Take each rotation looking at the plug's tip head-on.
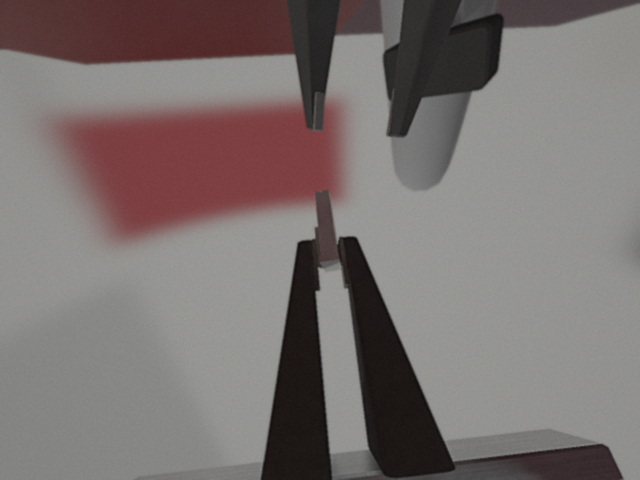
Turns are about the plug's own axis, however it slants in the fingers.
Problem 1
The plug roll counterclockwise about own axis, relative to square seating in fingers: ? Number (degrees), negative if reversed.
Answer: -9.9

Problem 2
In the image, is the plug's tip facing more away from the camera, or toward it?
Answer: away
